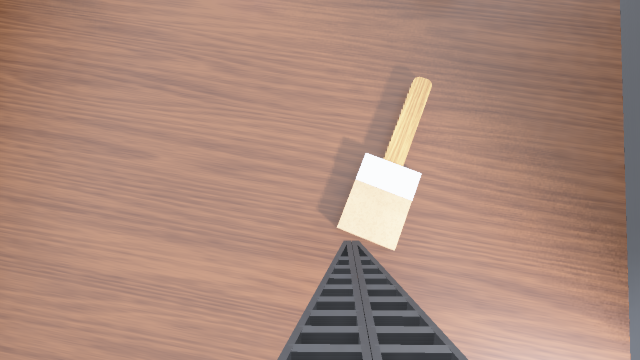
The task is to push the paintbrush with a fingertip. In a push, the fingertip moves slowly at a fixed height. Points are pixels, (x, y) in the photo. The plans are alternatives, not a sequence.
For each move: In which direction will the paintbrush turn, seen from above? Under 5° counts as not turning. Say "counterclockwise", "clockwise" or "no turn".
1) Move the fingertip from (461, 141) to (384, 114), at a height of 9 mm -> counterclockwise
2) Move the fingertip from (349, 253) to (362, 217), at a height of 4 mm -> no turn
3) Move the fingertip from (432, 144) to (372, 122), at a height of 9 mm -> counterclockwise
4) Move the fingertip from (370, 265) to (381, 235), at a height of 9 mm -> no turn
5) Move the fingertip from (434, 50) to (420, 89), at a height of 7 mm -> no turn
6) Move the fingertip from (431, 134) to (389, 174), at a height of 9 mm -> no turn
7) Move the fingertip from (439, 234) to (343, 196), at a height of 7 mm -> clockwise
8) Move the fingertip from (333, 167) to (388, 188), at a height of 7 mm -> counterclockwise
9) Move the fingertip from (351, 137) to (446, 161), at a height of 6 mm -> clockwise
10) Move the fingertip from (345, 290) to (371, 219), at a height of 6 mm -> no turn
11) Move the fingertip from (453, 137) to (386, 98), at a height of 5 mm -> counterclockwise
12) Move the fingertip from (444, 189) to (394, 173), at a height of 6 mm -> no turn
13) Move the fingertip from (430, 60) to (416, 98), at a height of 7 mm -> no turn
